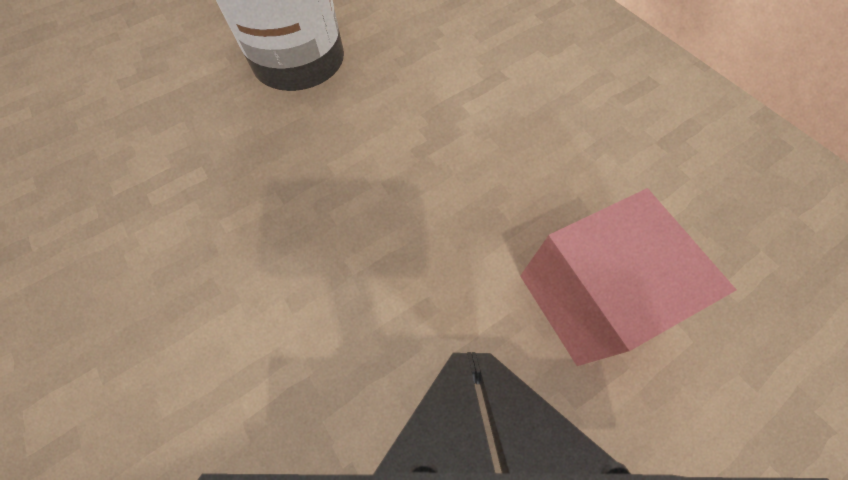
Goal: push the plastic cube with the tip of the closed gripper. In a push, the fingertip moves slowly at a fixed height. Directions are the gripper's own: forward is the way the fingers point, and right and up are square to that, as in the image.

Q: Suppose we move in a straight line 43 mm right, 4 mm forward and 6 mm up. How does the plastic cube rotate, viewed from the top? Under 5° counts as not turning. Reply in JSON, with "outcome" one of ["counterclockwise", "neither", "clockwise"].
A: {"outcome": "counterclockwise"}

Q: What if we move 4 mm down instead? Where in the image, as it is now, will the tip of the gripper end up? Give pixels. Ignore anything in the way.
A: (470, 368)

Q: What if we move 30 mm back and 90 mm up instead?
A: (492, 84)
